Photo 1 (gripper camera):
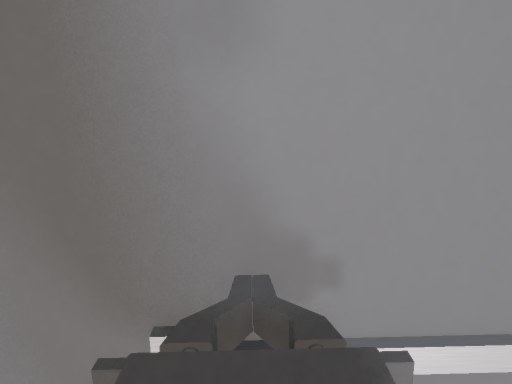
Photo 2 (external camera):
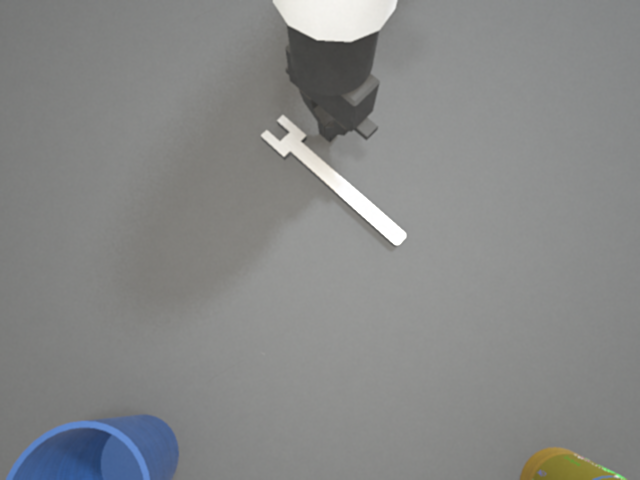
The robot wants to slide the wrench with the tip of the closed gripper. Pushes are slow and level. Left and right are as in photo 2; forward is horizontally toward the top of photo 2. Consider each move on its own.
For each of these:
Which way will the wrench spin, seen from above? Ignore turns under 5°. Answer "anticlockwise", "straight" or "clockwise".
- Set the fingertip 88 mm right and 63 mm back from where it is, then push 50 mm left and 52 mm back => clockwise
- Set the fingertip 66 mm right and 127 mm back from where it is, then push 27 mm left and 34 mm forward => straight
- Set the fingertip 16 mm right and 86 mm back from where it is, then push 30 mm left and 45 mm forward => straight
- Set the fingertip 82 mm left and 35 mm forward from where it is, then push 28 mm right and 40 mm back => straight
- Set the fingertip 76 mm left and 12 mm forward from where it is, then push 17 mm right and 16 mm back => straight
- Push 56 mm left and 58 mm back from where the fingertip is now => anticlockwise
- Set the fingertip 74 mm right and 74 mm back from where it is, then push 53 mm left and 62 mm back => clockwise
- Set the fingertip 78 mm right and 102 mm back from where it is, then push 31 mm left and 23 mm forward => straight
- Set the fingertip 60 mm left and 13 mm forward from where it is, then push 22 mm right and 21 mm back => straight
